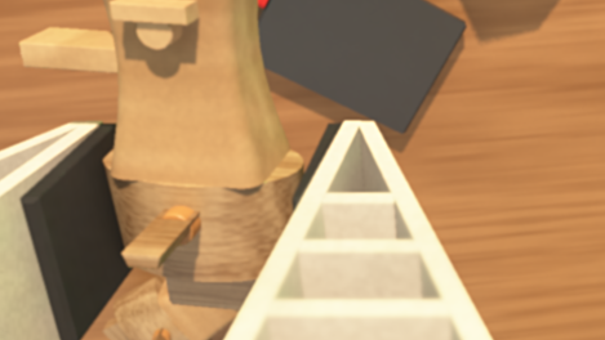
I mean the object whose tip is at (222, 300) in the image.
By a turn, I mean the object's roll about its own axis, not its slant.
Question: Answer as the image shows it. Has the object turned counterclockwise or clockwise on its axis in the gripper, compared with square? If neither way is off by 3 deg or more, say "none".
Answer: Clockwise
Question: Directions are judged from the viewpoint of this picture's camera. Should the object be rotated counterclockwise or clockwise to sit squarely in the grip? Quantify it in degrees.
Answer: Counterclockwise, 5 deg
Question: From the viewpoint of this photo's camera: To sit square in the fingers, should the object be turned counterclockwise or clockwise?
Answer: Counterclockwise
